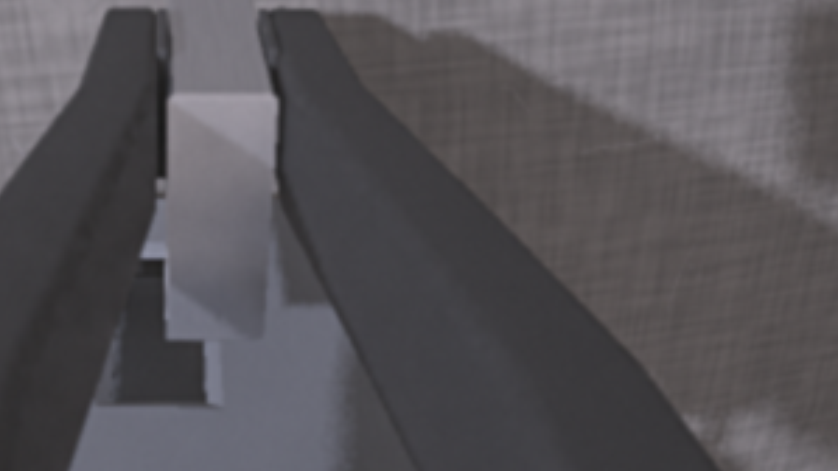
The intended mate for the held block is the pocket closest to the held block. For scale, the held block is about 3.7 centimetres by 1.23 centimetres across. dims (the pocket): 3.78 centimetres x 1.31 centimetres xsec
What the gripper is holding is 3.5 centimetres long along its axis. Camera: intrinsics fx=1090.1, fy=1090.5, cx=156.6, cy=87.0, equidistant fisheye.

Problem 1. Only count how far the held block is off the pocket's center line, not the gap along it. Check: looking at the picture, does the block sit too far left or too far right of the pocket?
Too far right
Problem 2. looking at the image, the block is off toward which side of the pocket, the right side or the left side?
the right side
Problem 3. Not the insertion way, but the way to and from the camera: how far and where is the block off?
2.0 mm too close to the camera
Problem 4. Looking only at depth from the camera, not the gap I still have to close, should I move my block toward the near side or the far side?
Toward the far side.
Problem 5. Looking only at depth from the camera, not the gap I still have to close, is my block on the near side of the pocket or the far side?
It's on the near side.
